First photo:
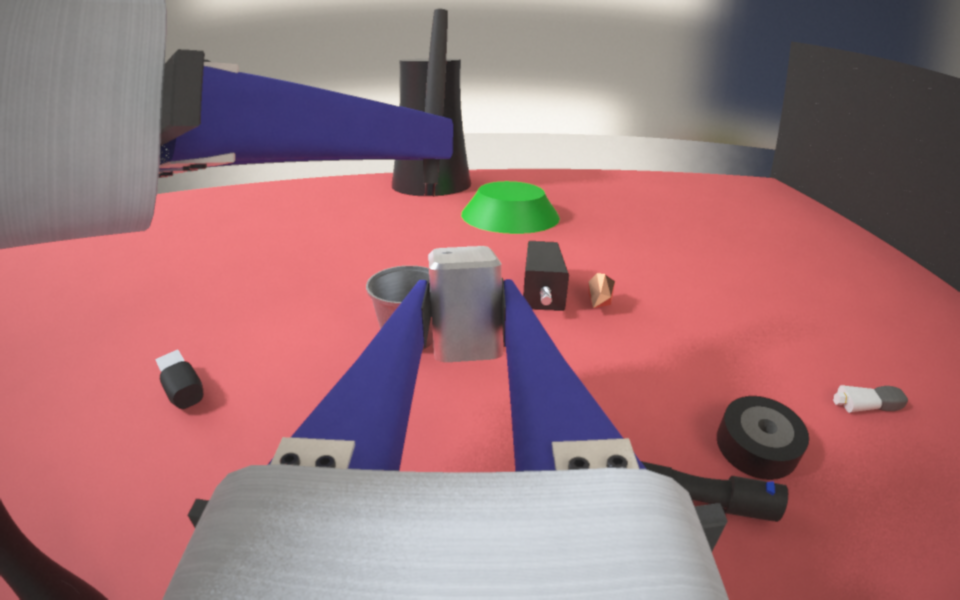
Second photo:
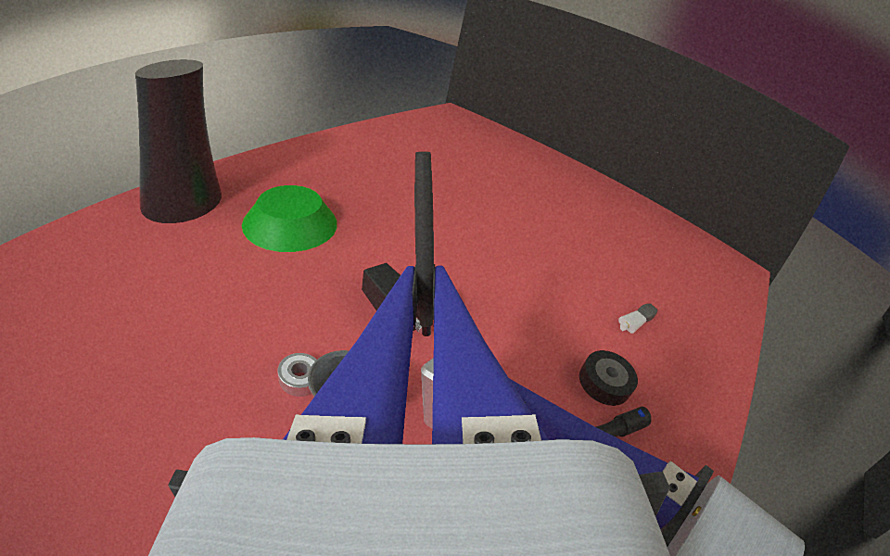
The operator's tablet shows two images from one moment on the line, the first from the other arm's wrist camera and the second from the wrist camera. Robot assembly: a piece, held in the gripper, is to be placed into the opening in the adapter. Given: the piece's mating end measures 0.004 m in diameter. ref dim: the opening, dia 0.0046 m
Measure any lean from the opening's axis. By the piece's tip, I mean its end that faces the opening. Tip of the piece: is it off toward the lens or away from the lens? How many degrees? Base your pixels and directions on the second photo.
Toward the lens, 7°

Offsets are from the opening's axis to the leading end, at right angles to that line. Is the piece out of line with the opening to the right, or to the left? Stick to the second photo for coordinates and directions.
left

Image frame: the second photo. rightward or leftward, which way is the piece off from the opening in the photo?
leftward

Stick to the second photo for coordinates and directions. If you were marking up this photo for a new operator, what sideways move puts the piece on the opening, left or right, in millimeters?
Right, 9 mm
